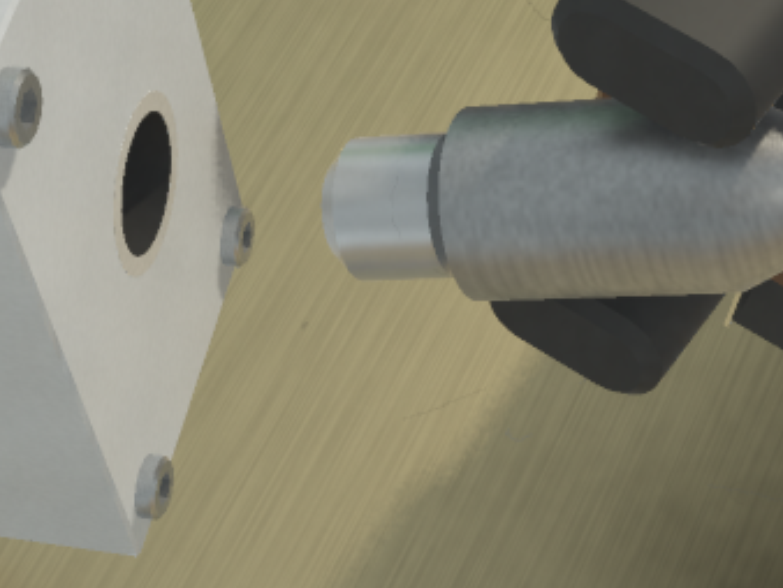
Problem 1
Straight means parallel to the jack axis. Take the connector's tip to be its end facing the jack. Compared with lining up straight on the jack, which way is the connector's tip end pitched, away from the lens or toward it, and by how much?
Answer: Away from the lens, 11°
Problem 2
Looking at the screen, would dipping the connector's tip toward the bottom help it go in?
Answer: No
